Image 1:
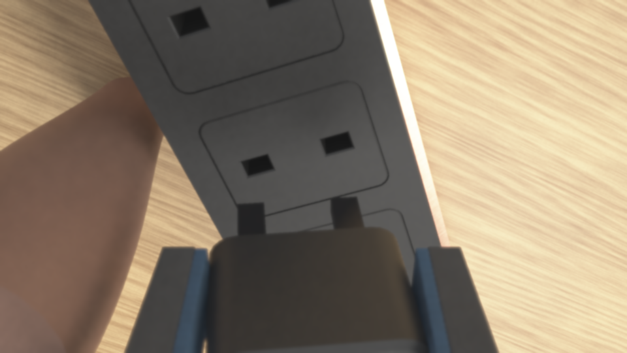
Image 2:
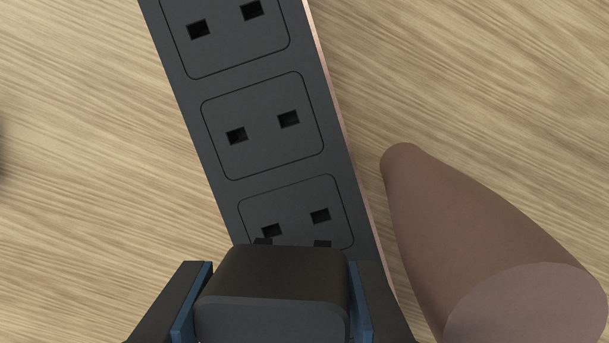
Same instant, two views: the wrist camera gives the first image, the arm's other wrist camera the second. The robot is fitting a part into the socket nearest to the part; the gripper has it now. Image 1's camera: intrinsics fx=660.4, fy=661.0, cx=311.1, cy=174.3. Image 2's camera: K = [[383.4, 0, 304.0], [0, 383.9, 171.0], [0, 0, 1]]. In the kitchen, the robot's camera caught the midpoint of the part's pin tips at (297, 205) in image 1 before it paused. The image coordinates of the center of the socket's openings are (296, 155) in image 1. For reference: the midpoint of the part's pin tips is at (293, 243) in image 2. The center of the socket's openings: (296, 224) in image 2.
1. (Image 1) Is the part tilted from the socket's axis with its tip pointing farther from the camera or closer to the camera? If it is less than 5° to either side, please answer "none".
none

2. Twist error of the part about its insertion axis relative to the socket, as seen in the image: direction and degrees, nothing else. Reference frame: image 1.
clockwise 18°

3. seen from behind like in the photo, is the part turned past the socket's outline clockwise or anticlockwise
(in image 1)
clockwise

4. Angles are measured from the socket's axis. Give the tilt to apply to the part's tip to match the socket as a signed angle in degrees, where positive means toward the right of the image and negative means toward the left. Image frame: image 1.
+4°

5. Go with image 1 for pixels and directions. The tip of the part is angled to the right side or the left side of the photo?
It is angled to the left side.

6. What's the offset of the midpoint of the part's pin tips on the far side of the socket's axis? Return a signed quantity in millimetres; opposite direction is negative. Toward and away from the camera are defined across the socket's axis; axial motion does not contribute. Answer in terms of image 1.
0.0
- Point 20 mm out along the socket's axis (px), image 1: (296, 204)
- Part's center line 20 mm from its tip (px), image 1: (305, 263)
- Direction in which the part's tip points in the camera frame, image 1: [-0.10, -0.59, 0.80]
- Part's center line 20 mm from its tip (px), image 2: (285, 270)
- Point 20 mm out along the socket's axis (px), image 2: (294, 243)
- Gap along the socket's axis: 20.3 mm
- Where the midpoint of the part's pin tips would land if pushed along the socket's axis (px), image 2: (295, 224)
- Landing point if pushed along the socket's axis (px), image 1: (297, 155)
